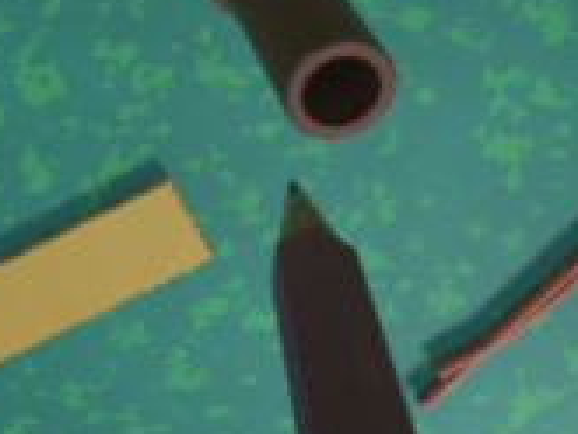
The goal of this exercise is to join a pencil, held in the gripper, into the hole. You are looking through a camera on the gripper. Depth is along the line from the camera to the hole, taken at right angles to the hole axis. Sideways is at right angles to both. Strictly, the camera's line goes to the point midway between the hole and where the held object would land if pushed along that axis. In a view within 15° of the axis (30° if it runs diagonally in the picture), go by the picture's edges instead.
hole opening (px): [341, 91]
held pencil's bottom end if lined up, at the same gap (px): [383, 159]
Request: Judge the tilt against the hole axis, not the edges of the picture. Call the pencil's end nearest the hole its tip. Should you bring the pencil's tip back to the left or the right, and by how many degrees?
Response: The left, 4°
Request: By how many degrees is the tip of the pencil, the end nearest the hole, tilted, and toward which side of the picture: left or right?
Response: 4° to the right
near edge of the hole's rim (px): [325, 61]
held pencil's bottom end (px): [292, 183]
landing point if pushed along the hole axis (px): [258, 113]
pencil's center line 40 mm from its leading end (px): [347, 403]
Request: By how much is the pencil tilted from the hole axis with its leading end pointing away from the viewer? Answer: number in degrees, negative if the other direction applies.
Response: 15
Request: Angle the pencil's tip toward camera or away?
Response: toward
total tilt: 16°
